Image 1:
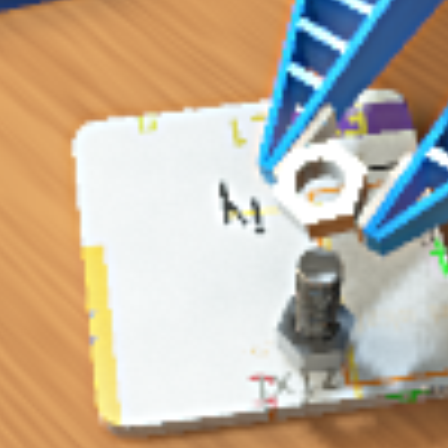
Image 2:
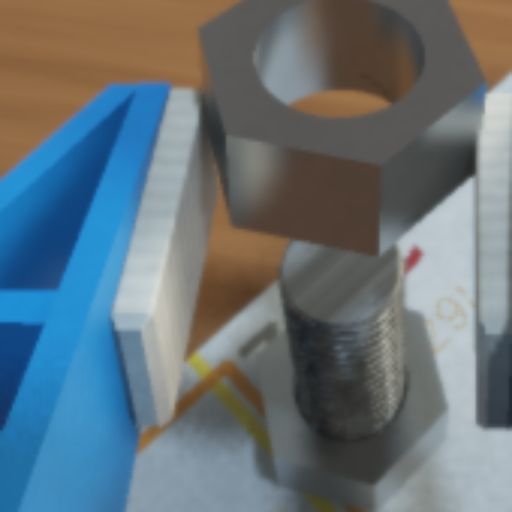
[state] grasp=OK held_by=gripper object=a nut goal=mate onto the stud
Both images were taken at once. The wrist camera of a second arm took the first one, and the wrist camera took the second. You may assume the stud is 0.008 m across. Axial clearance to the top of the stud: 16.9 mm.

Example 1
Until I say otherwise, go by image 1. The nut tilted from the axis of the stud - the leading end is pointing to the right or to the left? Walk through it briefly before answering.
Leading end at [324, 201]
10 mm back along its center line: [317, 172]
If it were straight, that would be at [326, 163]
The difference has a component of 9.3 px to the left
At about 6.53 px/mm, that's 9.3 / 6.53 = 1.4 mm
Its top leans asin(1.4 / 10) = 8° that way, so its leading end points to the right
Answer: Right
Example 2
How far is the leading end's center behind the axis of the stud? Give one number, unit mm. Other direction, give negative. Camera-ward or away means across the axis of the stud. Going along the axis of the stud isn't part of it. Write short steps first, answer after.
Image 1: leading end at [324, 201], stud at [319, 265]
Image 2: leading end at [339, 148], stud at [341, 267]
Let g be the gap along the axis, d the offset away from image 1's camera, and s the offset to the right in image 1
s ≈ 0.2 mm
In image 1 it looks 10.3 mm out along the axis: 0.55 g + 0.84 d = 10.3
In image 2 it looks 5.9 mm out along the axis: 0.42 g - 0.82 d - 0.39 s = 5.9
Solving: g = 16.8 mm, d = 1.3 mm
Answer: +1.3
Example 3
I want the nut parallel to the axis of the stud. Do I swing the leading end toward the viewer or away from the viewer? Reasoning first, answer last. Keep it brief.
Leading end at [324, 201]
10 mm back along its center line: [317, 172]
If it were straight, that would be at [326, 163]
The difference has a component of 8.7 px toward the viewer
At about 5.21 px/mm, that's 8.7 / 5.21 = 1.7 mm
Its top leans asin(1.7 / 10) = 10° that way, so its leading end points away from the viewer
Answer: Toward
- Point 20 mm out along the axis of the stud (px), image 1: [323, 196]
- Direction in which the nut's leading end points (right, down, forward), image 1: [0.18, 0.41, 0.89]
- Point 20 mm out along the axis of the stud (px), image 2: [327, 96]
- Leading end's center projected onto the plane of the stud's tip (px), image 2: [349, 285]
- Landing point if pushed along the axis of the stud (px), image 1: [321, 258]
